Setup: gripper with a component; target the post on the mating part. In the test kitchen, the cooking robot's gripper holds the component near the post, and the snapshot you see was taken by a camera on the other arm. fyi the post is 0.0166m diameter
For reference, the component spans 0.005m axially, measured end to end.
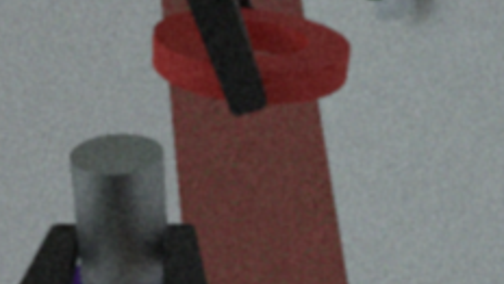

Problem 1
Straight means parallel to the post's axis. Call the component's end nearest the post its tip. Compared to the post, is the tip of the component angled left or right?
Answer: Left.
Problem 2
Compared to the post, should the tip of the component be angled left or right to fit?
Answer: Right.
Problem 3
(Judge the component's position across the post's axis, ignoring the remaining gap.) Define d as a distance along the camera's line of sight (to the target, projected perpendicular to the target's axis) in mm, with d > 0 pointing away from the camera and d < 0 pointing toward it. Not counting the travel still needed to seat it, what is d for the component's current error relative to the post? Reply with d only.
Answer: -13
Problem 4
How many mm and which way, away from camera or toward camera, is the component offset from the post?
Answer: 13 mm toward the camera.
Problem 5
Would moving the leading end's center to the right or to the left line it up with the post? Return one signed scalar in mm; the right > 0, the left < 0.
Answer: -22
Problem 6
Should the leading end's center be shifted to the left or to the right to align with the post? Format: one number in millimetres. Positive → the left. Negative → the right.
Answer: 22
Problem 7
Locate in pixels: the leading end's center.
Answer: (249, 68)
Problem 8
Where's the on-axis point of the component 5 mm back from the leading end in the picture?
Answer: (252, 37)
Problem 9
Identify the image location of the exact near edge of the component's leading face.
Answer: (258, 105)
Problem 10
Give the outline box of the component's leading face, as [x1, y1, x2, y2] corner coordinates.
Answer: [151, 37, 346, 105]
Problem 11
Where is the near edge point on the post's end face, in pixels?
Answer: (114, 174)
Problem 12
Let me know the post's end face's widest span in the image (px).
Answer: 94 px
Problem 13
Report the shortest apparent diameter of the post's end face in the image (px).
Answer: 40 px
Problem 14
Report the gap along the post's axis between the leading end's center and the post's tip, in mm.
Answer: 20 mm
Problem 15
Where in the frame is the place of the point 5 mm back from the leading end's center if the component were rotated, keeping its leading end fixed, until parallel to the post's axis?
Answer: (249, 37)
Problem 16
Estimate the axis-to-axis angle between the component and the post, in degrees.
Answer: 5°
